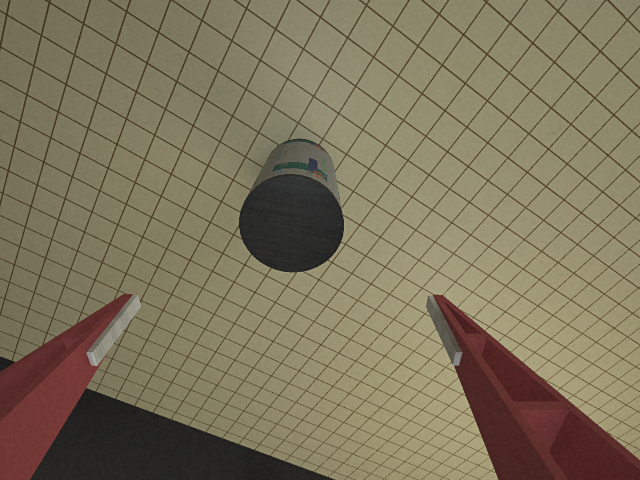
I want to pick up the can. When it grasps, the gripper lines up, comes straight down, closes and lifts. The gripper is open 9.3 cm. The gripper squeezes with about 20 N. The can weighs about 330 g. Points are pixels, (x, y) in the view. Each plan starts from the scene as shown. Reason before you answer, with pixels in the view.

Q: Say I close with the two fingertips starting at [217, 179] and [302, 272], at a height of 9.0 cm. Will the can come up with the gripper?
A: Way in: clear.
The fingers overlap it by 3.2 cm from their tips.
They meet a corner or a slope.
That's too steep for friction to hold.
Answer: No

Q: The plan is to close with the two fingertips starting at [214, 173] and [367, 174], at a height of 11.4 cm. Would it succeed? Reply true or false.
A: Way in: clear.
The fingers overlap it by 0.8 cm from their tips.
They meet a corner or a slope.
That's too steep for friction to hold.
Answer: false

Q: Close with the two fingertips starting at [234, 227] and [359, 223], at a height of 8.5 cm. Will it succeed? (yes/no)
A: Way in: clear.
The fingers overlap it by 3.7 cm from their tips.
Width at the pads: 5.9 cm
Once gripped, the pads press on it about 20° from head-on.
Weight: about 330 g
Center of mass: [296, 195], 1.5 cm horizontally from the middle of where it's gripped
The pads can hold that.
Answer: yes

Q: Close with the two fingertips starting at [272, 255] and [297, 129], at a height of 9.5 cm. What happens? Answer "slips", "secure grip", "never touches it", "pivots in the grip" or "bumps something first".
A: Way in: clear.
The fingers overlap it by 2.7 cm from their tips.
Width at the pads: 6.4 cm
Once gripped, the pads press on it about 15° from head-on.
Weight: about 330 g
Center of mass: [296, 195], 0.9 cm horizontally from the middle of where it's gripped
The pads can hold that.
Answer: secure grip

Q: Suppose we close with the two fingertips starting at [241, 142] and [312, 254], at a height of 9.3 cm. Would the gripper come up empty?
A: Way in: clear.
The fingers overlap it by 2.9 cm from their tips.
Width at the pads: 6.5 cm
Once gripped, the pads press on it about 5° from head-on.
Weight: about 330 g
Center of mass: [296, 195], 0.6 cm horizontally from the middle of where it's gripped
The pads can hold that.
Answer: No.

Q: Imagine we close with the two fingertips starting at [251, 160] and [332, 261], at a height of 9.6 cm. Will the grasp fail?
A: Way in: clear.
The fingers overlap it by 2.6 cm from their tips.
Width at the pads: 6.5 cm
Once gripped, the pads press on it head-on.
Weight: about 330 g
Center of mass: [296, 195], 0.1 cm horizontally from the middle of where it's gripped
The pads can hold that.
Answer: No.
